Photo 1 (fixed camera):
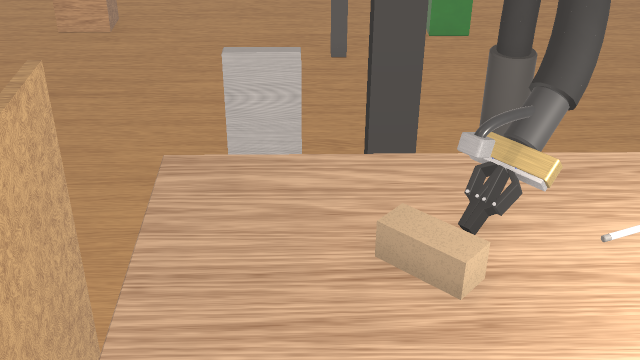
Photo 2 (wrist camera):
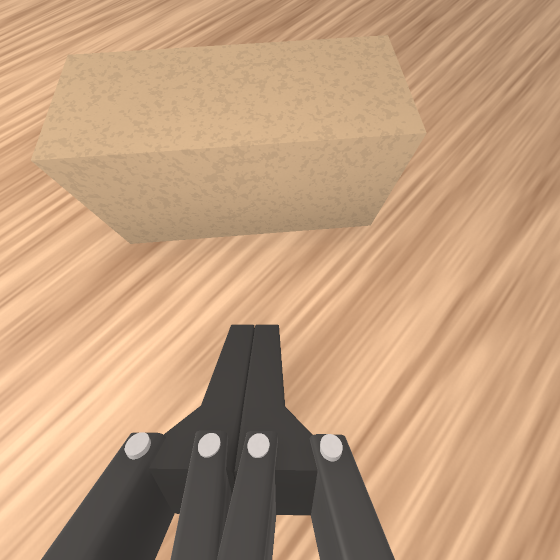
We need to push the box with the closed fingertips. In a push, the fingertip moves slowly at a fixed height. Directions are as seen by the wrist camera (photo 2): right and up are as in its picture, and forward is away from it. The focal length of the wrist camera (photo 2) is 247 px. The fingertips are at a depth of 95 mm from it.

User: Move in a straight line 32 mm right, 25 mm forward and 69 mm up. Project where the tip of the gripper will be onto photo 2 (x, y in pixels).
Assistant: (327, 192)

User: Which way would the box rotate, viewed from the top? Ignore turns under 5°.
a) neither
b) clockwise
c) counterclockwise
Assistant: c
